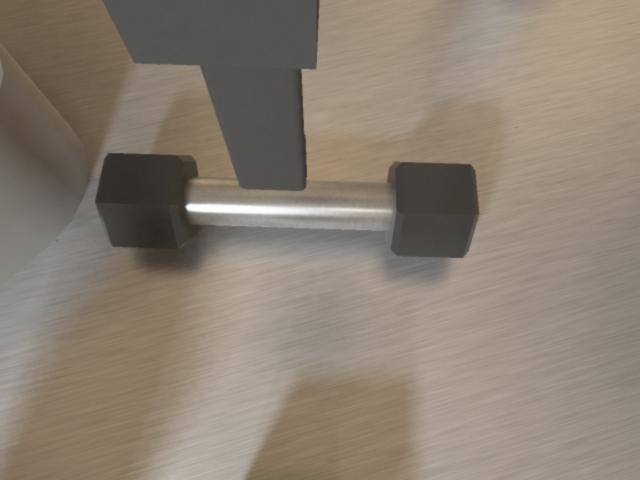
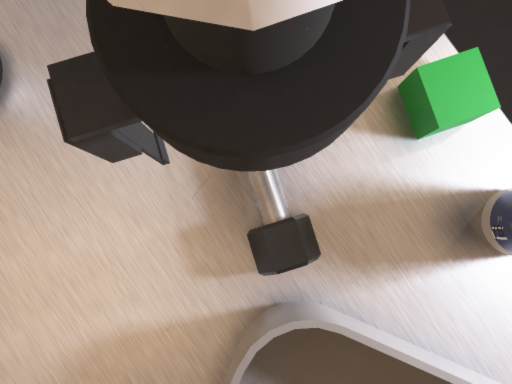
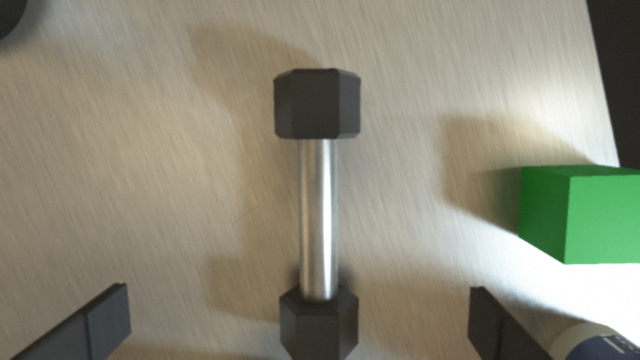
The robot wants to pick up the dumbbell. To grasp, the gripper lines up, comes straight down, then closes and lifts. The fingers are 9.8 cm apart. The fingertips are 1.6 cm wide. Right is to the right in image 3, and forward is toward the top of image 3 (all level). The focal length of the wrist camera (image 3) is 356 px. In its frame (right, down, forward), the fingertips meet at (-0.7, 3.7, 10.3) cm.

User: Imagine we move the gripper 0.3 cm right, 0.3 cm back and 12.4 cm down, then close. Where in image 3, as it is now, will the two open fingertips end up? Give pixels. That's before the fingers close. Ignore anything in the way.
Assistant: (243, 214) and (397, 214)

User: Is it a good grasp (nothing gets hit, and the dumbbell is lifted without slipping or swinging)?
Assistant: Yes

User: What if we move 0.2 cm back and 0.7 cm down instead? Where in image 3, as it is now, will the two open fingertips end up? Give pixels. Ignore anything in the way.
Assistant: (142, 304) and (459, 307)

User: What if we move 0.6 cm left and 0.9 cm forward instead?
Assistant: (107, 278) and (448, 281)

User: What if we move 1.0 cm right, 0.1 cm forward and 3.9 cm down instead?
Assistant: (208, 257) and (456, 258)
